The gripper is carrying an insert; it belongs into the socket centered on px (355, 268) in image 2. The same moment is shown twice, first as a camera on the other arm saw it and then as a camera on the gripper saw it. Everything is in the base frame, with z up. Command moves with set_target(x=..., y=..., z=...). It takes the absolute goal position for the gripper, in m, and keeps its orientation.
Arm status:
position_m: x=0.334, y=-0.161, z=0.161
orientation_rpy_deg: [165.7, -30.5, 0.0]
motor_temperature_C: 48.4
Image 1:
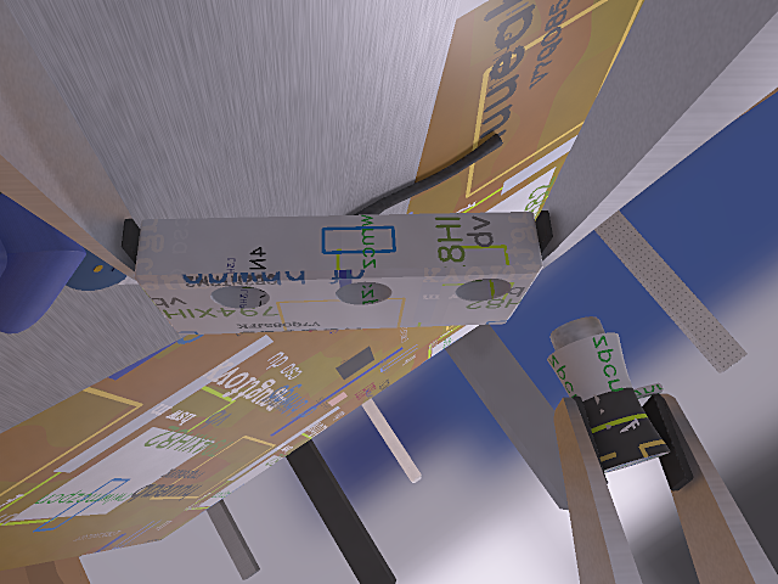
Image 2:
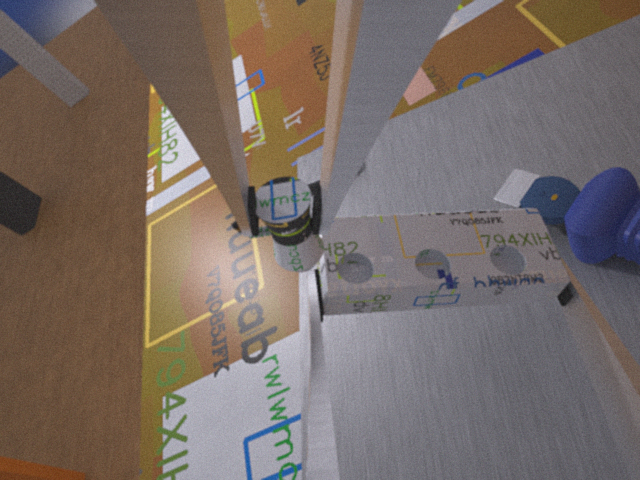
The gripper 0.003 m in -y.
set_target(x=0.334, y=-0.164, z=0.161)
